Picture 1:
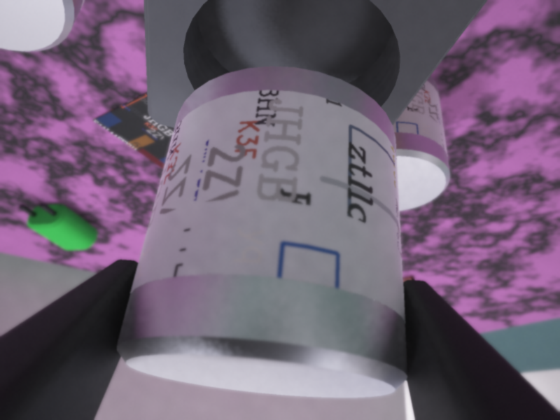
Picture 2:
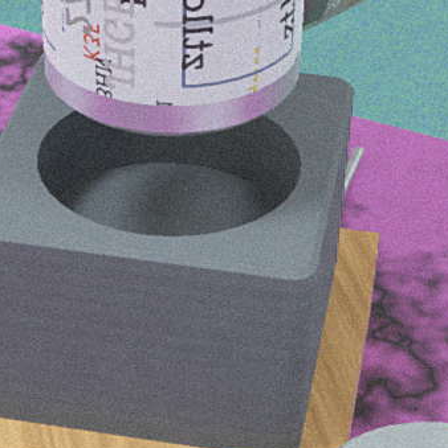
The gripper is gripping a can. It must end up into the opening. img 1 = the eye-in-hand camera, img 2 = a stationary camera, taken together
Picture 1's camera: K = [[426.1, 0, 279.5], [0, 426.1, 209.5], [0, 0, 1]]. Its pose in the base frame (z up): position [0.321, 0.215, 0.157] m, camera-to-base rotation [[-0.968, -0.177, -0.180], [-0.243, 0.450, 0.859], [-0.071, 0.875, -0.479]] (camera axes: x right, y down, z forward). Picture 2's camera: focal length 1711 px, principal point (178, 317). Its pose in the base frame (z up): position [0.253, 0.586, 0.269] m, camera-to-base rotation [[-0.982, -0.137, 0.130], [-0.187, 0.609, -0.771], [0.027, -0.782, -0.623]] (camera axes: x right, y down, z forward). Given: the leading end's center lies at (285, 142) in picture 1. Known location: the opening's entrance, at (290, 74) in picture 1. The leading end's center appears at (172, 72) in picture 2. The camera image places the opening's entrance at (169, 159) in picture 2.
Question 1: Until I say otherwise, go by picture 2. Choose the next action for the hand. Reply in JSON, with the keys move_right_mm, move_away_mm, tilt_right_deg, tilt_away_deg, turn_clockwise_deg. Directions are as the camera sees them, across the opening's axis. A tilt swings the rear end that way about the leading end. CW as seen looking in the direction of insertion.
{"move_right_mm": -0.1, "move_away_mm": 1.1, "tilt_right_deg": 1, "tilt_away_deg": 0, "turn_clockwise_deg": 0}
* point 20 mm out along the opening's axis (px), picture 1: (285, 135)
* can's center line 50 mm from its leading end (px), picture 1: (261, 364)
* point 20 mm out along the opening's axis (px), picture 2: (171, 75)
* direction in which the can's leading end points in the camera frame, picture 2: [-0.01, 0.78, 0.63]
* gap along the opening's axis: 2.12 cm
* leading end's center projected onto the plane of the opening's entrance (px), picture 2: (169, 162)
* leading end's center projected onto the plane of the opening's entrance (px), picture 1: (290, 77)
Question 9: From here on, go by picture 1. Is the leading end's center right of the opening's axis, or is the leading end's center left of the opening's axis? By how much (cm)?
right, 0.01 cm
